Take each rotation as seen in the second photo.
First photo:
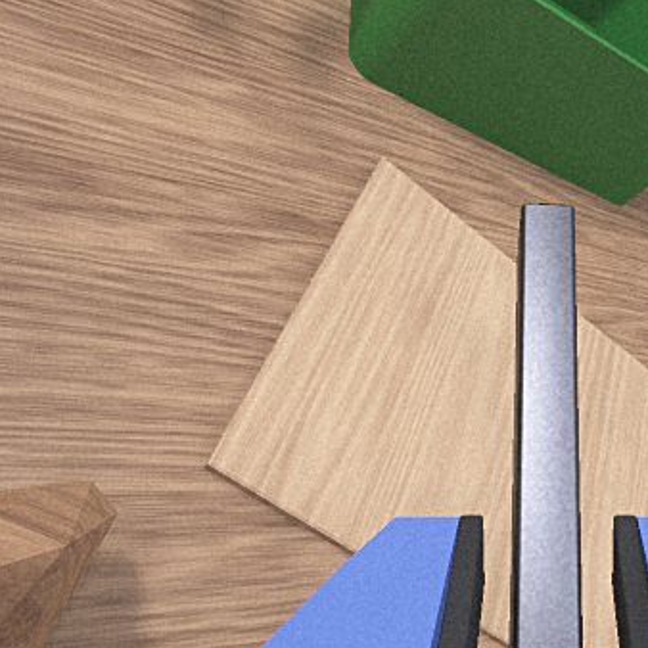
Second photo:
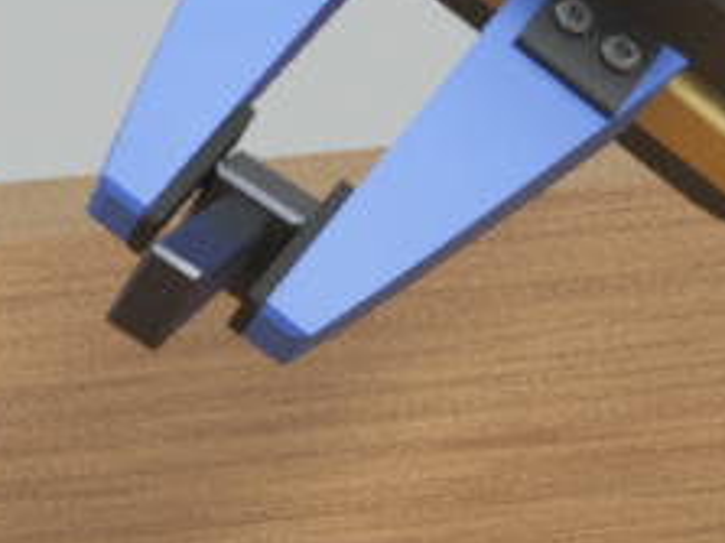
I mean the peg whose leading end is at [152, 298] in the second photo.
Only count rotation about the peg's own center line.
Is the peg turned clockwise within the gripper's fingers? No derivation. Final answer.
no
